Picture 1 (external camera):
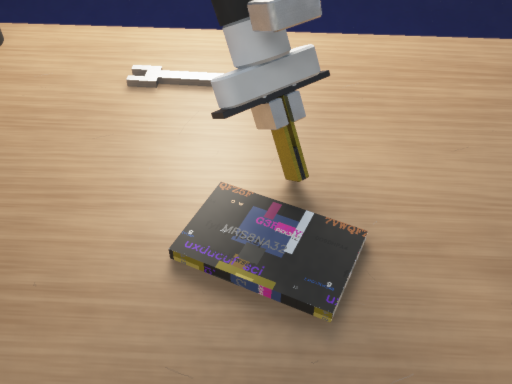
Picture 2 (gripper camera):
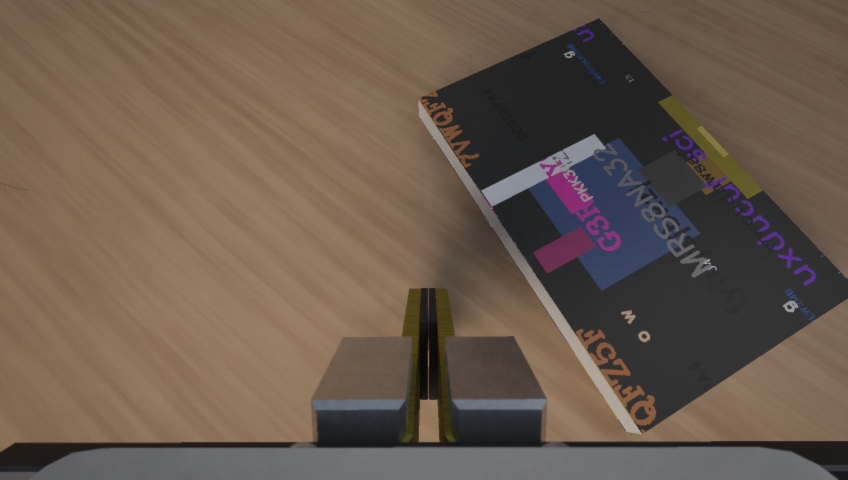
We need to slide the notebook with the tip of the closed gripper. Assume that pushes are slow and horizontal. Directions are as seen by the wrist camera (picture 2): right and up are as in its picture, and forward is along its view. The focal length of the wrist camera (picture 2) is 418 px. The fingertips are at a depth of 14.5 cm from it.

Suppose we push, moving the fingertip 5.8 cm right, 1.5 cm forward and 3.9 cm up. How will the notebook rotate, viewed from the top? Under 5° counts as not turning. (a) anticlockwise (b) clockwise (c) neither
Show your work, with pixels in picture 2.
The push goes from [428, 319] to [579, 210].
In picture 2, it goes mostly right.
The center of mass is at [610, 192].
The push's line passes through the center of mass.
Pushing right, through the center of mass, slides it with almost no turn.
Answer: c
